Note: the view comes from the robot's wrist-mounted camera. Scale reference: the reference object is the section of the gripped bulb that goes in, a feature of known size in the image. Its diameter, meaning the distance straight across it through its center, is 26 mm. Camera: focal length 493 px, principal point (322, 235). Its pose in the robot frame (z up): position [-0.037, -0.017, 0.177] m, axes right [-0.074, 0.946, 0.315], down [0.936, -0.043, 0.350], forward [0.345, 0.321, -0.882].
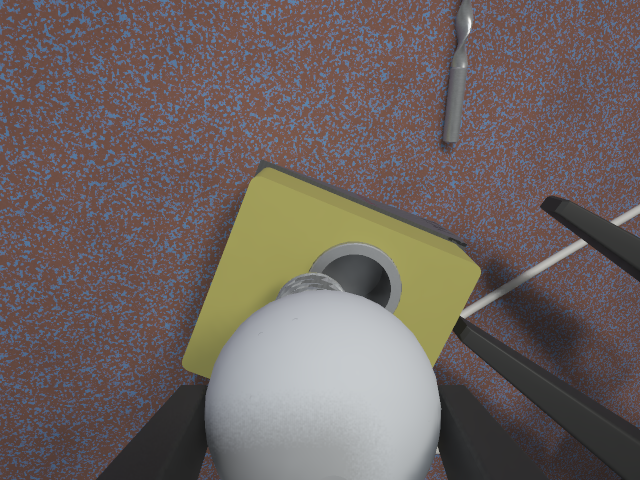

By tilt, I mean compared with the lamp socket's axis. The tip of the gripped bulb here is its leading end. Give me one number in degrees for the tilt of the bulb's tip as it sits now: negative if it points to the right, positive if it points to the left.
+4°
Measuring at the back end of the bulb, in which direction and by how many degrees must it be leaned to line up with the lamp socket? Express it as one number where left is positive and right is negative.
+4°
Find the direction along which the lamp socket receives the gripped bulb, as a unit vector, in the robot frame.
[0.11, 0.32, -0.94]
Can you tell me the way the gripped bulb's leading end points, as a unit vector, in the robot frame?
[0.09, 0.26, -0.96]
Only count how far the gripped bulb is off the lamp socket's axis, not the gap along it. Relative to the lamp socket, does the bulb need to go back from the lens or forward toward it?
Forward toward the lens, 2 mm.
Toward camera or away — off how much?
2 mm away from the camera.
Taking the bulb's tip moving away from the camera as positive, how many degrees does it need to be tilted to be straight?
2°
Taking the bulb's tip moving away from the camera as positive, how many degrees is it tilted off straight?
-2°
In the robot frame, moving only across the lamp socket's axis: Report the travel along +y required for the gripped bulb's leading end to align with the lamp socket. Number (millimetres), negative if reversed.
14
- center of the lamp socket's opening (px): (353, 290)
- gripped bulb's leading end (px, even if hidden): (311, 305)
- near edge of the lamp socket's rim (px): (352, 254)
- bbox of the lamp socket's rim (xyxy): [316, 254, 390, 324]
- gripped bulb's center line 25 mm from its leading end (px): (315, 339)
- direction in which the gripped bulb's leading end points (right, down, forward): [-0.06, -0.26, 0.96]
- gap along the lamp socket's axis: 8 mm
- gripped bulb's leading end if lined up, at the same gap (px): (355, 298)
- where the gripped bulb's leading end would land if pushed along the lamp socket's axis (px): (312, 297)
